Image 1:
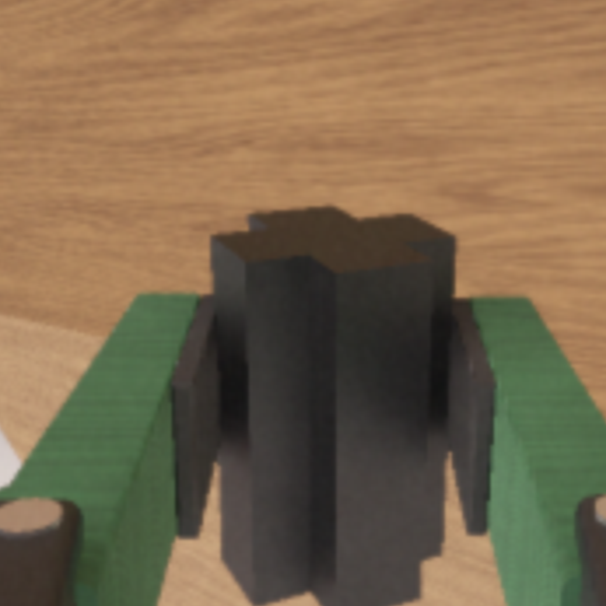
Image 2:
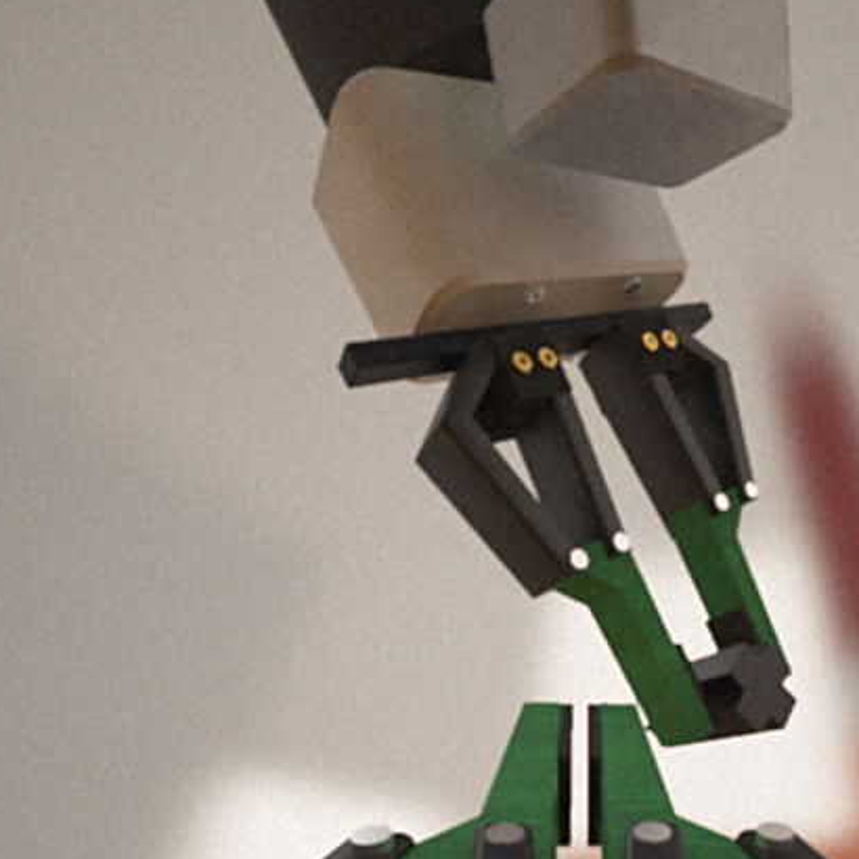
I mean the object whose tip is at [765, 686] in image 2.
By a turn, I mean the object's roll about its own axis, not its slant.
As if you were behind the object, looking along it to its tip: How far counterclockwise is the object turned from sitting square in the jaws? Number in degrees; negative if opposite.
-25

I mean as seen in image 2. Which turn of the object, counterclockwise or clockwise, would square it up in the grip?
Clockwise
